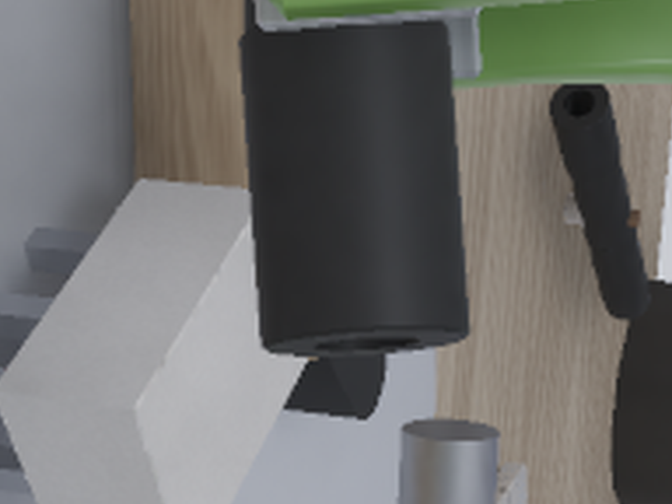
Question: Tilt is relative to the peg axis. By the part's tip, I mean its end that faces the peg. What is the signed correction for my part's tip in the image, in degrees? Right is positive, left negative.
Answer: -7°

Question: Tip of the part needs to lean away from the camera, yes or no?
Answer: Yes

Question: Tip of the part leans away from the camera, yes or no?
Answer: No

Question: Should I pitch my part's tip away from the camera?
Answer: Yes.

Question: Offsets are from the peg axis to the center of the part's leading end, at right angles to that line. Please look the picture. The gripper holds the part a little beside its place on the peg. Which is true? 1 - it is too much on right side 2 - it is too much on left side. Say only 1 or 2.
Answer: 2
